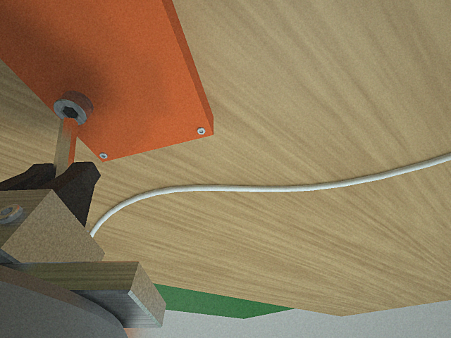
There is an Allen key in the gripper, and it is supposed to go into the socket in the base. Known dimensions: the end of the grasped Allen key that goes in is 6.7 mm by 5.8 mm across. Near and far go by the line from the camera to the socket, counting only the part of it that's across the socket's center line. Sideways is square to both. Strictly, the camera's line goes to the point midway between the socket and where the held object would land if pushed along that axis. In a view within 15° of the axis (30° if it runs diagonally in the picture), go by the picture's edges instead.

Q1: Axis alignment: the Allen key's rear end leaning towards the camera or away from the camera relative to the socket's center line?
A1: Away

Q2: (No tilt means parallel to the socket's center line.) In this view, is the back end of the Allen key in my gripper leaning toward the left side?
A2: No

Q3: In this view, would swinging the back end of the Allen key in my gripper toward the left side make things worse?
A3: No

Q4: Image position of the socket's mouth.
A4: [69, 113]

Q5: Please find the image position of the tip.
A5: [69, 121]

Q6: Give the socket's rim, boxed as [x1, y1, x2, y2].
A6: [62, 107, 77, 119]

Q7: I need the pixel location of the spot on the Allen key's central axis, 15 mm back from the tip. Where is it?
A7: [65, 149]

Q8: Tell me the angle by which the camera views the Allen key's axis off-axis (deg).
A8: 53.1

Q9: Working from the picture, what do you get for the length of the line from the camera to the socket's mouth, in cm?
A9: 12.3 cm

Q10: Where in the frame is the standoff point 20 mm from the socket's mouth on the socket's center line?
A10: [46, 140]

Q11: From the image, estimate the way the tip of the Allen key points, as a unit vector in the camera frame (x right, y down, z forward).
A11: [-0.19, -0.89, 0.42]

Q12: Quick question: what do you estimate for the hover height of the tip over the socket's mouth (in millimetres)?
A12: 6

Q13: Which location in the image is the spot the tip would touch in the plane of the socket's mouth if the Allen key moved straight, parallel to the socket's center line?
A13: [75, 114]

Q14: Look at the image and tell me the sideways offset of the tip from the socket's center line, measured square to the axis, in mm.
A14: 2
